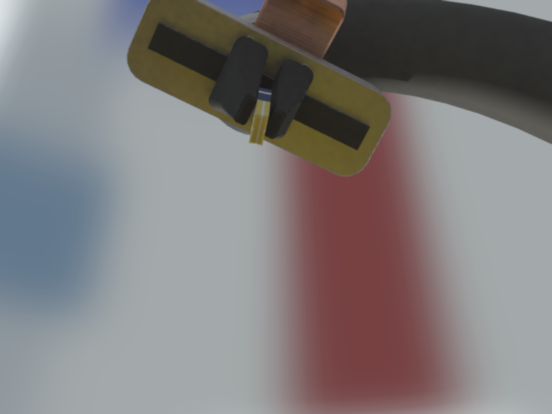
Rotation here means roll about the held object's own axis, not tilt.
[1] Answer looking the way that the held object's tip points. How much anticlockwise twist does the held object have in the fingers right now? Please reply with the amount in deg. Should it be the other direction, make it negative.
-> -13.9

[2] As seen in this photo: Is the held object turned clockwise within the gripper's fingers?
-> no

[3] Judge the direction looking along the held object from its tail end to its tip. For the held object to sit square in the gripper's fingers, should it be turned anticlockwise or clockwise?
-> anticlockwise
